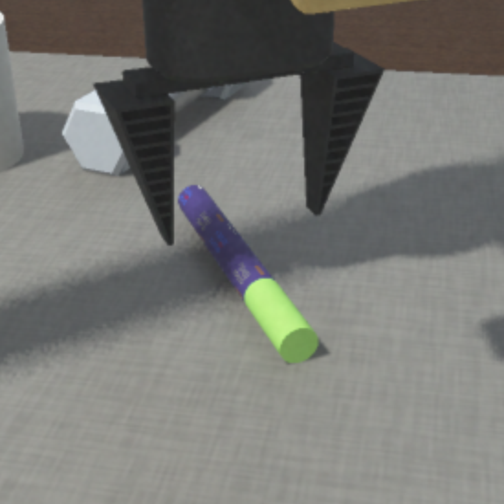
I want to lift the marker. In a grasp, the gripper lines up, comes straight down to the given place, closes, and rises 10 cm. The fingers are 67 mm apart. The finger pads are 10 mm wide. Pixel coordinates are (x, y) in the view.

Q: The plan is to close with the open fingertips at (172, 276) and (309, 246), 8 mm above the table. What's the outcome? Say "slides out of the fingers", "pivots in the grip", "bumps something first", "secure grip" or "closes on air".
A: secure grip
